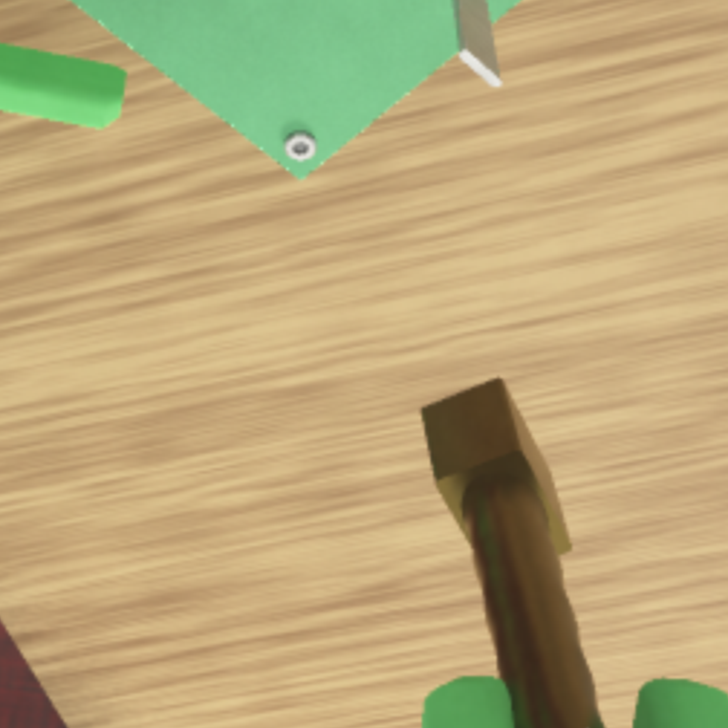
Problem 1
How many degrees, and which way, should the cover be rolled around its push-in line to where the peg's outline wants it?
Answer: 21° counterclockwise.
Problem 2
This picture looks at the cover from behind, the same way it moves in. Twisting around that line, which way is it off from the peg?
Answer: Clockwise.
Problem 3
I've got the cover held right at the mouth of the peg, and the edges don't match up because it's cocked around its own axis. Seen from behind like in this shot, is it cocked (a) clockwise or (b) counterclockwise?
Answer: a
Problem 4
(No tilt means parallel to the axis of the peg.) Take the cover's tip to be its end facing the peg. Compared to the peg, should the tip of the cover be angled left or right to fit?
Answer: Right.
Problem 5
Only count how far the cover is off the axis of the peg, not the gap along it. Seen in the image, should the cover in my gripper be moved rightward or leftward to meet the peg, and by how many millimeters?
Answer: Rightward, 4.4 mm
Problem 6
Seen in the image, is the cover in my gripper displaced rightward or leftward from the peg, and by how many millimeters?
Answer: Leftward, 4.4 mm
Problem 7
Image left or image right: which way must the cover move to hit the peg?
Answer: Image right
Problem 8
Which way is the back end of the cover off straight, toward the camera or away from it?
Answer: Toward the camera, by 4°.
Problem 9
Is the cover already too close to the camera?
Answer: Yes
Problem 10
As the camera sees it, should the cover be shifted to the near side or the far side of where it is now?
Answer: the far side
